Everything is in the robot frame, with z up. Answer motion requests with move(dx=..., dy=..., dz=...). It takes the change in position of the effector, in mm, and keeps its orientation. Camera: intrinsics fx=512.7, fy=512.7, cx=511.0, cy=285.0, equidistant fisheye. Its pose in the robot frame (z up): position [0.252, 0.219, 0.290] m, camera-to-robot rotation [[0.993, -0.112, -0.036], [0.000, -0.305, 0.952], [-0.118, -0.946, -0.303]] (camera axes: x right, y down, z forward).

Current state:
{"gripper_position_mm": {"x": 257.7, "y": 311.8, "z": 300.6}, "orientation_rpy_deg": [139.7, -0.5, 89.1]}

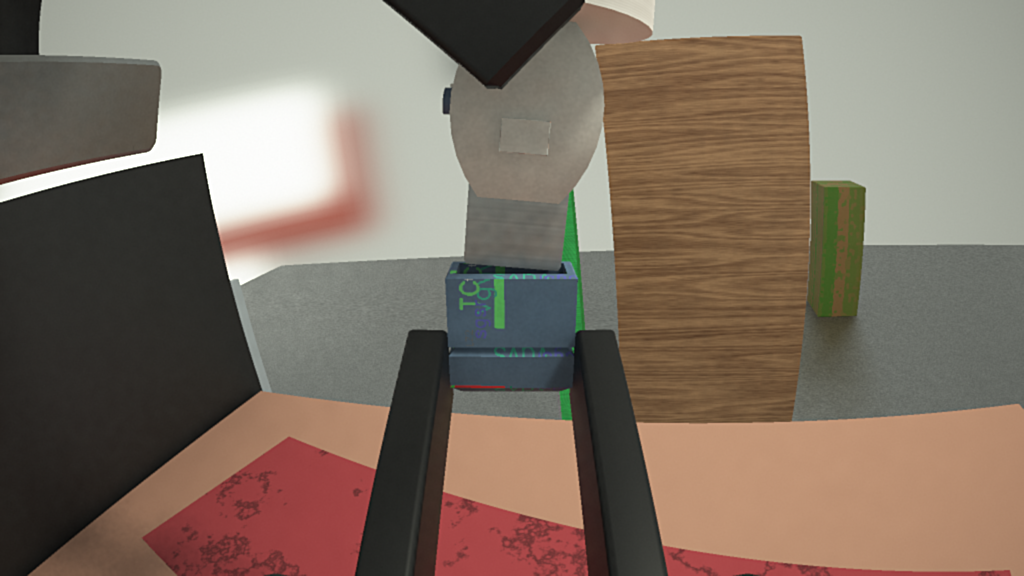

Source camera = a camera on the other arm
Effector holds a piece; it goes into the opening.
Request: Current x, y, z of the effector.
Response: {"x": 257.7, "y": 311.8, "z": 300.6}
